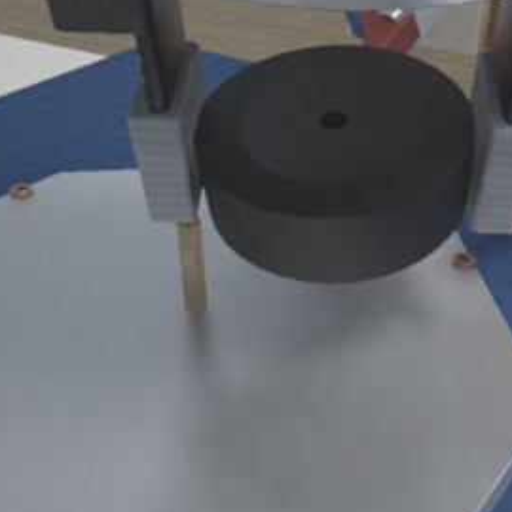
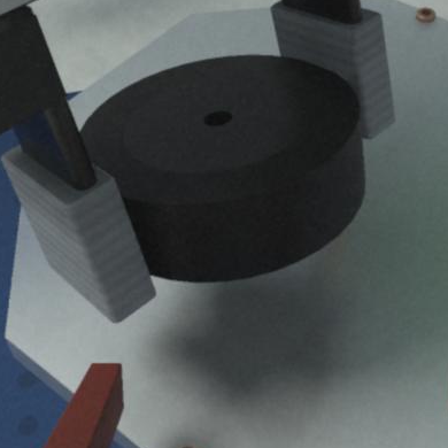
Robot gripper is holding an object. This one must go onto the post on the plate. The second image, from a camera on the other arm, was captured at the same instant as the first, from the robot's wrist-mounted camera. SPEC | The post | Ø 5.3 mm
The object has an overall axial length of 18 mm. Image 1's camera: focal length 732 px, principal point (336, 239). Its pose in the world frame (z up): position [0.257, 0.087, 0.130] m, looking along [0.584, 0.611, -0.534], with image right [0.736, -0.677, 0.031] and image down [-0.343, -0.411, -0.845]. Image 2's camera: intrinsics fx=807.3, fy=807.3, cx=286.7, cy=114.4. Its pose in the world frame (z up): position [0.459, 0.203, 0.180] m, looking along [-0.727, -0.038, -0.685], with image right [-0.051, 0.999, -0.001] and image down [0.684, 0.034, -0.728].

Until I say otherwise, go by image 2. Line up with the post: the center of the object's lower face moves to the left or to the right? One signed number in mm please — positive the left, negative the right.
-23.9
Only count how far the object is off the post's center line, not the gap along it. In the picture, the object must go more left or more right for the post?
More right
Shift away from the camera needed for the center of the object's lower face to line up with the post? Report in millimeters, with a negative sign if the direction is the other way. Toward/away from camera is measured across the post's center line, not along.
22.0
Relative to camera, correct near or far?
Far
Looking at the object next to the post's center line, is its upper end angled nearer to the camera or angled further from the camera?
further
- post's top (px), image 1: (188, 219)
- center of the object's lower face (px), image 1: (337, 188)
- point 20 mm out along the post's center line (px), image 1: (180, 135)
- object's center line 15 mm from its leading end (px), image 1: (334, 131)
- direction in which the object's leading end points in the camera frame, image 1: [0.05, 0.69, 0.72]
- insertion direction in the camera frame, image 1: [-0.03, 0.84, 0.53]
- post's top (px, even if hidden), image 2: (342, 149)
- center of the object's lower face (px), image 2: (231, 193)
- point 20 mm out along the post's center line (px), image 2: (346, 84)
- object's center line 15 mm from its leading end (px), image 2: (220, 130)
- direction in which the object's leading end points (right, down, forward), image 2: [0.11, 0.86, 0.50]
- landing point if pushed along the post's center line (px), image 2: (233, 223)
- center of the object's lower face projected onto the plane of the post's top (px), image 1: (336, 226)
